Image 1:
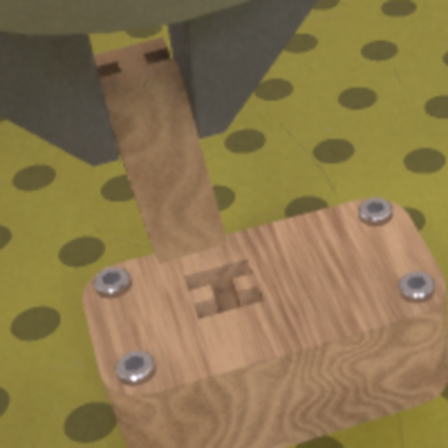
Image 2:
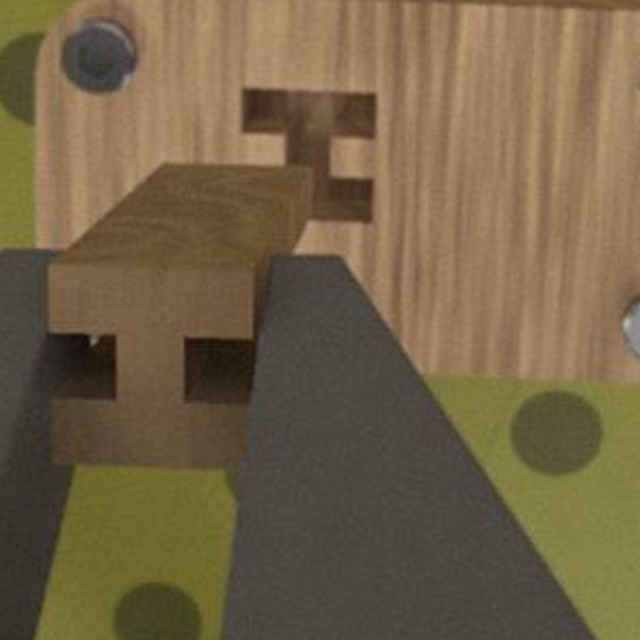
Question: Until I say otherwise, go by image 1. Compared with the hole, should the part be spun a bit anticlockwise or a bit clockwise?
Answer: clockwise

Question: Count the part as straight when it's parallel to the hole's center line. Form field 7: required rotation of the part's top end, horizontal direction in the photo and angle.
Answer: Right, 2°

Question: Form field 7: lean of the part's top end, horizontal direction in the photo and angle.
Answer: Left, 2°

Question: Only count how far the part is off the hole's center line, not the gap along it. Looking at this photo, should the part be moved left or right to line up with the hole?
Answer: It should be moved right.

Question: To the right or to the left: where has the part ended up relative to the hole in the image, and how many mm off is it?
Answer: To the left, 3.8 mm

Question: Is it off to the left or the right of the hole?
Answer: left

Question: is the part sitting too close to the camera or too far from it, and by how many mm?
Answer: too close to the camera, 2.5 mm

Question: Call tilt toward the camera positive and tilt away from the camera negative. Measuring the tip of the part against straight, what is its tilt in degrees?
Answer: +5°
